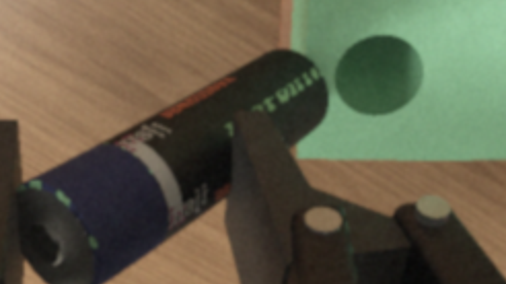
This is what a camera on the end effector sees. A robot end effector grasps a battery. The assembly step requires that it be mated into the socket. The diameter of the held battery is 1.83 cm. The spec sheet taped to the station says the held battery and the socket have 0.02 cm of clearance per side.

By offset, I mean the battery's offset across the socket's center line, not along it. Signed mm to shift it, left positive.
-18.5 mm

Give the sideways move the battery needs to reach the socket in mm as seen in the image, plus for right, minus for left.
+18.5 mm

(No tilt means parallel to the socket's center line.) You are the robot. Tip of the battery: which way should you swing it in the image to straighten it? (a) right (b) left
b

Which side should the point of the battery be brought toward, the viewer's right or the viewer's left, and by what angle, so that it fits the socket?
The viewer's left, 29.5°

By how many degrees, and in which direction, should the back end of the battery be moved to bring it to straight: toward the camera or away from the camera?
13.3°, away from the camera

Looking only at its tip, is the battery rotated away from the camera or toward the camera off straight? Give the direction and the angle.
Away from the camera, 13.3°
